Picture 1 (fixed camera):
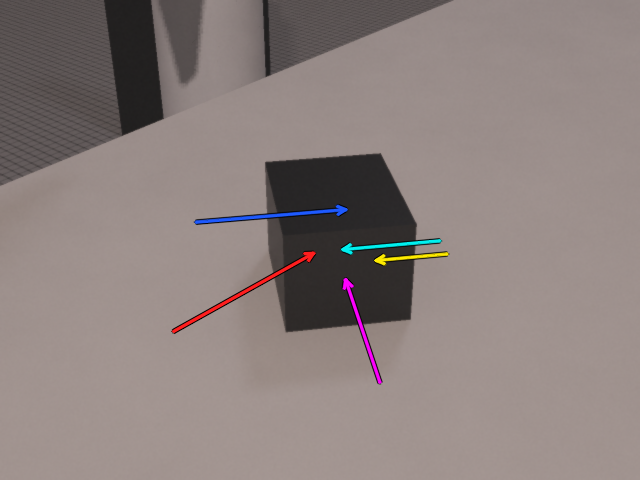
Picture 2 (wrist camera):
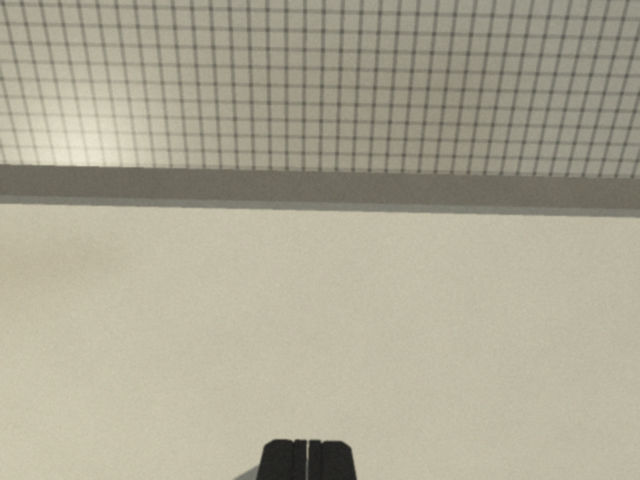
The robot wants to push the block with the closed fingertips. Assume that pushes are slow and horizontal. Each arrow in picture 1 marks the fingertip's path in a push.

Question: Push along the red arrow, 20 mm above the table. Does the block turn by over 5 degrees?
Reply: Yes

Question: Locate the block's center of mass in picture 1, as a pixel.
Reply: [335, 238]
